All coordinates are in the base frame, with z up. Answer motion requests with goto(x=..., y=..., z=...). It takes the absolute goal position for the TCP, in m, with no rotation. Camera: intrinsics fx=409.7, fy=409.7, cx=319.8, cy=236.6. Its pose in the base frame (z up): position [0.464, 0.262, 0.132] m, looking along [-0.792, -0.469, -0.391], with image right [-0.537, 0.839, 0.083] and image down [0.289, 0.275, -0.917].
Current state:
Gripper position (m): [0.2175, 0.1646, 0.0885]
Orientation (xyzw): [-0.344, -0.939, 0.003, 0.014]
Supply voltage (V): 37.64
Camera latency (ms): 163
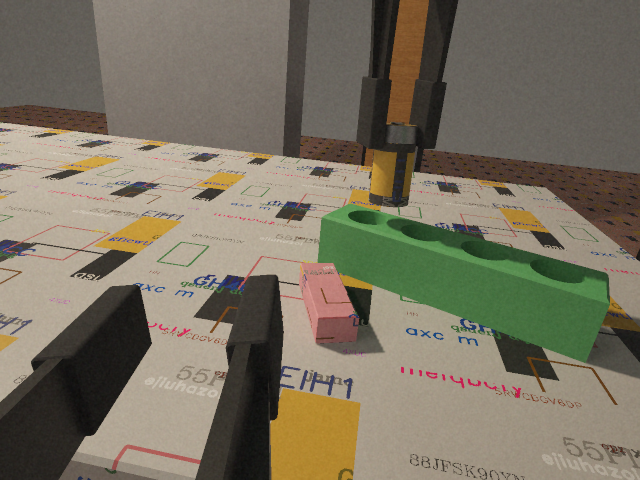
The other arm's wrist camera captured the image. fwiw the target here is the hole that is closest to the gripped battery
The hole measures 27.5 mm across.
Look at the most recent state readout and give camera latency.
163 ms

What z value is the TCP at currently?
0.0885
